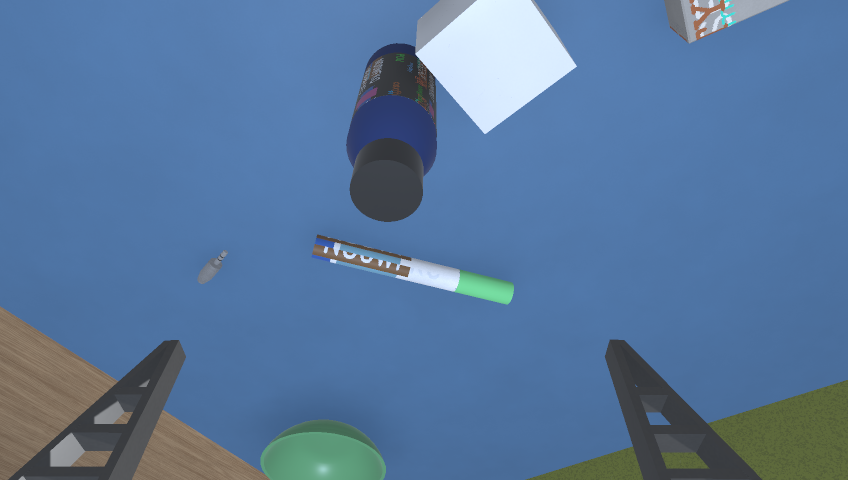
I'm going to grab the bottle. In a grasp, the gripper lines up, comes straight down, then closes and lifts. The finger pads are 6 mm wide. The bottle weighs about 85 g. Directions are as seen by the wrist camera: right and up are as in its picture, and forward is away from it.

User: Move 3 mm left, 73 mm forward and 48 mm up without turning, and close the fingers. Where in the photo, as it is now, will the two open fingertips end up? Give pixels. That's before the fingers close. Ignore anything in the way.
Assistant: (258, 188) and (535, 187)

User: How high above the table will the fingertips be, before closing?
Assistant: 111 mm

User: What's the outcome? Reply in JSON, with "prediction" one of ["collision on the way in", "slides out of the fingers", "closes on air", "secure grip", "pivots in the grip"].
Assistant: {"prediction": "secure grip"}

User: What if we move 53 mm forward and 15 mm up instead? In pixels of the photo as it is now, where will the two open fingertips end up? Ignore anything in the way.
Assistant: (249, 275) and (555, 274)

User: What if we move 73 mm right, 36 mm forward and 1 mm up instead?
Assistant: (459, 322) and (797, 321)
